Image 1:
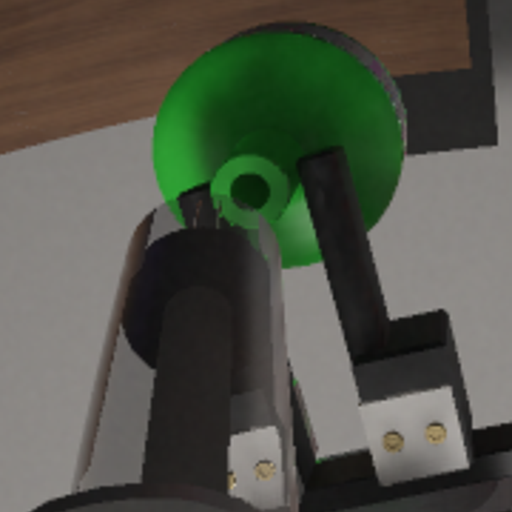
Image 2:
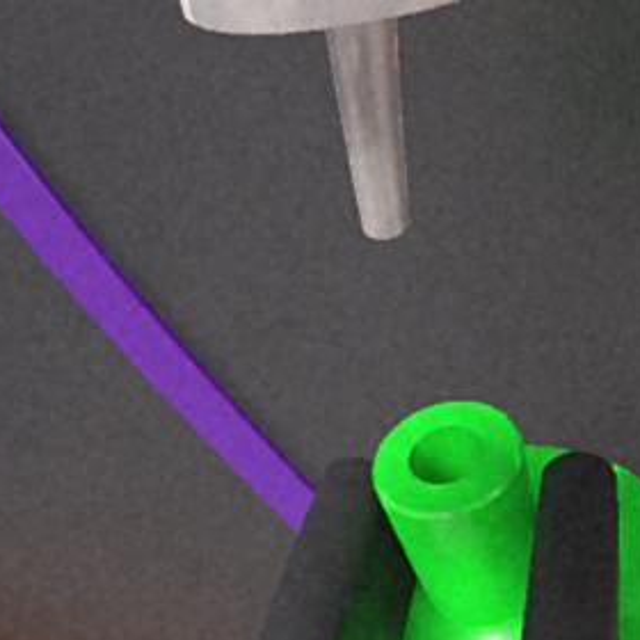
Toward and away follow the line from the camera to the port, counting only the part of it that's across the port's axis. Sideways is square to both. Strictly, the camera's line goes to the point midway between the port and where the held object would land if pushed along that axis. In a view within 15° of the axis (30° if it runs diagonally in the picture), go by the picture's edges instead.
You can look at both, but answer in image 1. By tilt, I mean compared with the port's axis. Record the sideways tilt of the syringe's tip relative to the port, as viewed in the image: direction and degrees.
Left, 11°
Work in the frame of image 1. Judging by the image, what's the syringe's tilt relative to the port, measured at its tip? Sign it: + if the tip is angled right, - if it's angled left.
-11°
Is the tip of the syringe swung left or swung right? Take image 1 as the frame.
It's swung left.
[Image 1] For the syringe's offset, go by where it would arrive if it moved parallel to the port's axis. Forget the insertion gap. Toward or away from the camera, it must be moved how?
Away from the camera
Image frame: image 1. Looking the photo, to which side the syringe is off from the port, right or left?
Left
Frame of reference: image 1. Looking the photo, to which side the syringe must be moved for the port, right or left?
Right
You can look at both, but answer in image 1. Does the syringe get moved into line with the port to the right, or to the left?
right
